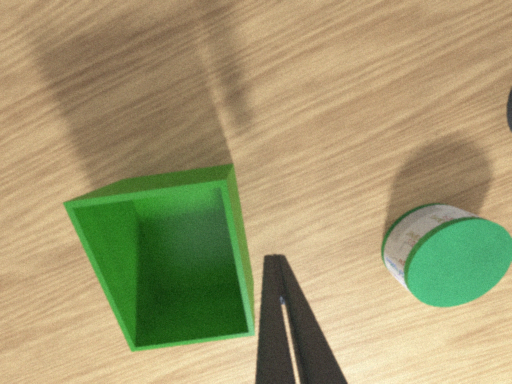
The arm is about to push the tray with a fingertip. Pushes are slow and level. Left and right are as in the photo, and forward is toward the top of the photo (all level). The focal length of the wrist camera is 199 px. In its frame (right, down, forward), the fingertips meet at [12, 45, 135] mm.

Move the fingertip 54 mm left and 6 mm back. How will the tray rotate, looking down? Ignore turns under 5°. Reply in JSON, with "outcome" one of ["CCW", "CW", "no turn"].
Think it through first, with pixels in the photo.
The push goes from [274, 257] to [195, 266].
In the photo, it goes mostly left.
The center of mass is at [187, 248]. Projected to the push's height, it's at [175, 271].
The push's line passes through the center of mass.
Pushing left, through the center of mass, slides it with almost no turn.
Answer: {"outcome": "no turn"}
